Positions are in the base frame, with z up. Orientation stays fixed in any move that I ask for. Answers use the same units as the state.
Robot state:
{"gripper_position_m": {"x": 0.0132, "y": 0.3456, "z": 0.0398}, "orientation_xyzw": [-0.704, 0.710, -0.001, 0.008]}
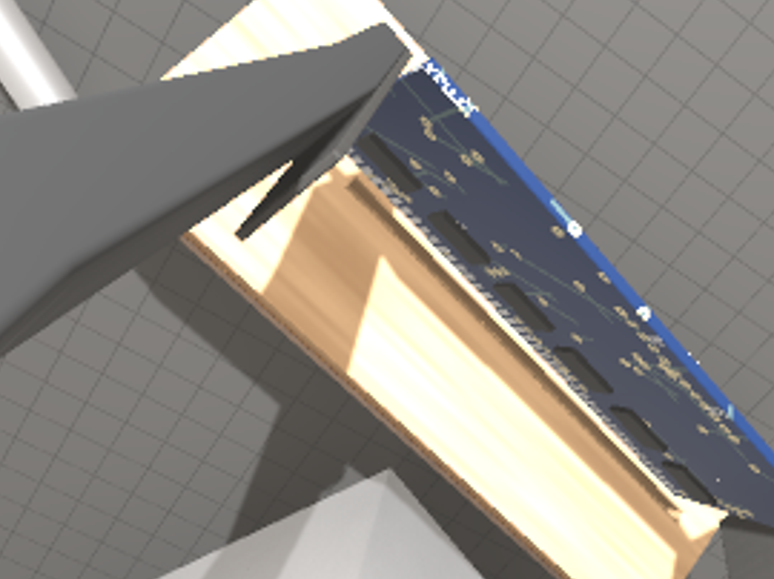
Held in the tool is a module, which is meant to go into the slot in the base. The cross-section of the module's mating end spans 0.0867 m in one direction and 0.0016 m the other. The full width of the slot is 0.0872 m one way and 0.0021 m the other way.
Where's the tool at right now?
{"x": 0.0132, "y": 0.3456, "z": 0.0398}
